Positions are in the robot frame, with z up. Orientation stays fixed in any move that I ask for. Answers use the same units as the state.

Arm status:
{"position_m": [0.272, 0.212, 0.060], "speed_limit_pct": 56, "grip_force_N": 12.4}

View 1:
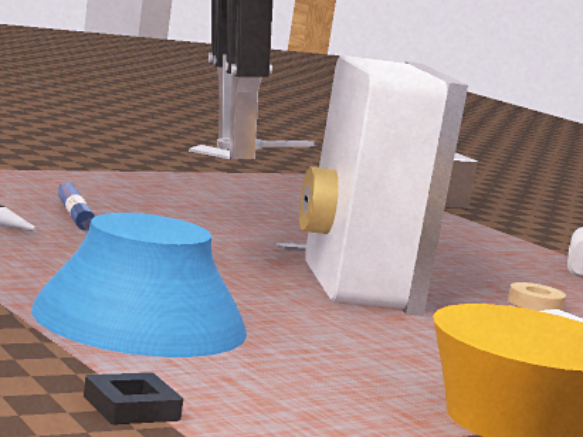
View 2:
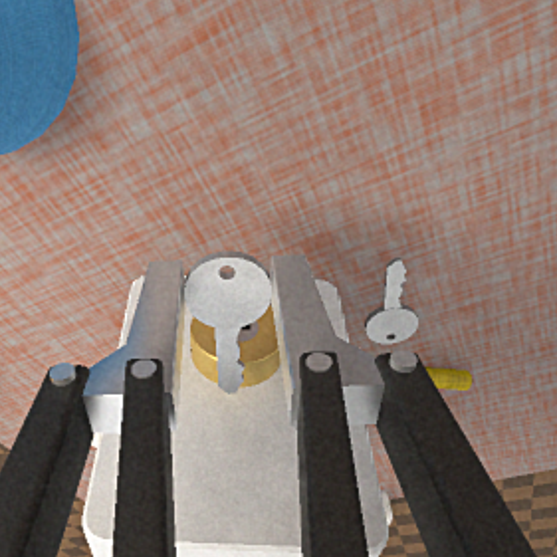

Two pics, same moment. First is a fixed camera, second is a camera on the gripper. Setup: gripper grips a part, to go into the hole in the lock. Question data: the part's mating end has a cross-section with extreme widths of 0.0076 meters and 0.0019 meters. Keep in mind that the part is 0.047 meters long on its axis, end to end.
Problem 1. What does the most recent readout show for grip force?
12.4 N
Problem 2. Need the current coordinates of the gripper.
[0.272, 0.212, 0.060]
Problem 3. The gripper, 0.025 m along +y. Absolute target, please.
[0.272, 0.237, 0.060]
